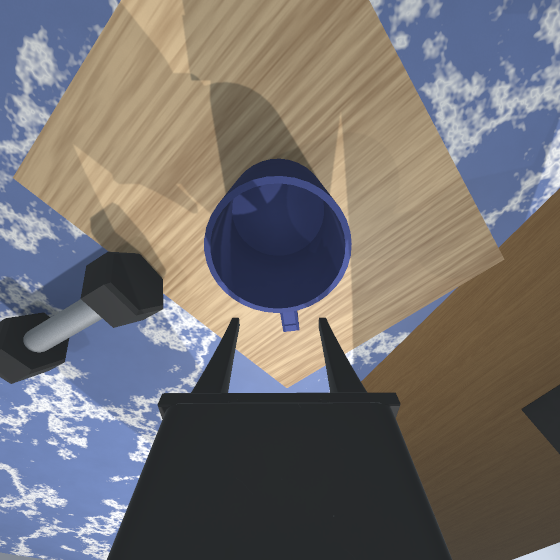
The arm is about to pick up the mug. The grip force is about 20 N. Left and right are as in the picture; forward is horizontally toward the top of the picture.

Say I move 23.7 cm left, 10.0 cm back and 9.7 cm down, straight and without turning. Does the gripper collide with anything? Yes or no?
Yes

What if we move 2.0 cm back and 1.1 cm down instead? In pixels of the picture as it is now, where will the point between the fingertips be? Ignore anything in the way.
[279, 334]

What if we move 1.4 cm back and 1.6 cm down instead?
[279, 322]

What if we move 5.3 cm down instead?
[278, 279]

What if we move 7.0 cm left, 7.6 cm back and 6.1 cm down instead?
[204, 345]

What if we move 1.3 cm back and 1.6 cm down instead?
[279, 322]

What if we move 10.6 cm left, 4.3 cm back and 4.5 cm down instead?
[150, 328]

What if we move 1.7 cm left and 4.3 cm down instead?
[256, 285]

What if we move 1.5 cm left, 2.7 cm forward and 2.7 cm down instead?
[255, 262]
